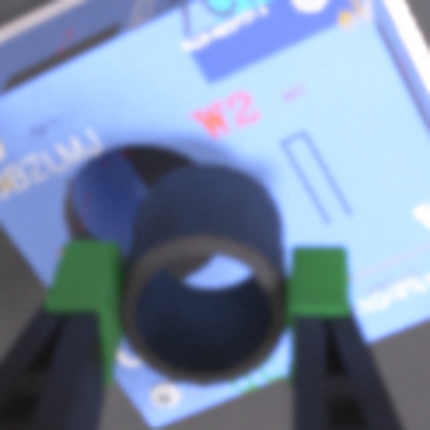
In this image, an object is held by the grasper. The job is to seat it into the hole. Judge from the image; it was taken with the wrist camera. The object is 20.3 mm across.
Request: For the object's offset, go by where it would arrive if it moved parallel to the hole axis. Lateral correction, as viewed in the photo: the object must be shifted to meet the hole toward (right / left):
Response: Left
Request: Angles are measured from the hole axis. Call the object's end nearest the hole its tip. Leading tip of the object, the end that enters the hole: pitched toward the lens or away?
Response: Away
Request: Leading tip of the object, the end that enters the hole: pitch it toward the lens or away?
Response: Toward the lens
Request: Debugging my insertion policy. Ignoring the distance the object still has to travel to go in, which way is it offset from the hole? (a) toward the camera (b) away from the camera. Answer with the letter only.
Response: a
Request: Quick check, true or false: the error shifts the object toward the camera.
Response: True
